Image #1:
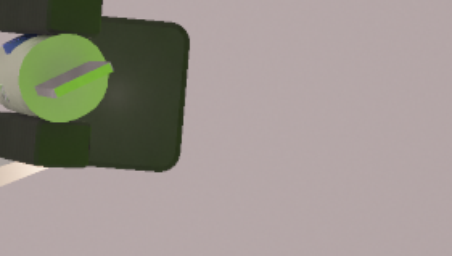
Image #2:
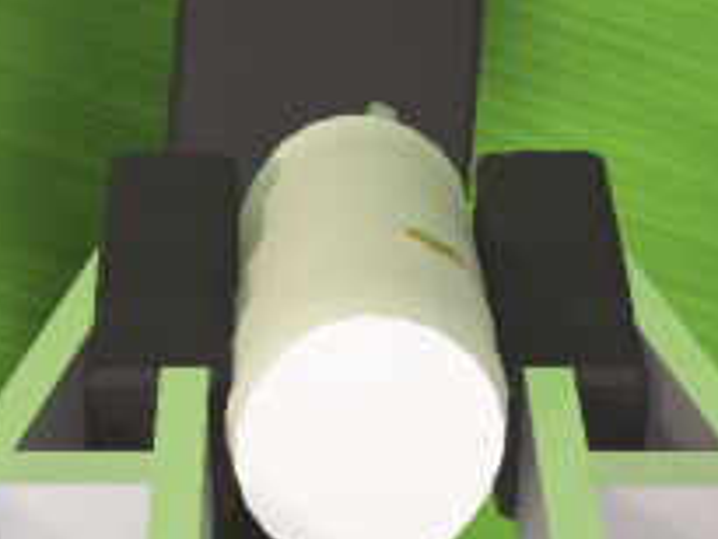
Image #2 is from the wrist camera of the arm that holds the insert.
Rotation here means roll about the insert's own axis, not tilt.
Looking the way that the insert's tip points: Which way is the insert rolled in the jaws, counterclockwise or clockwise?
Clockwise
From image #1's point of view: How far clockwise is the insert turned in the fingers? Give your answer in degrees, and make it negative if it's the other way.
-29
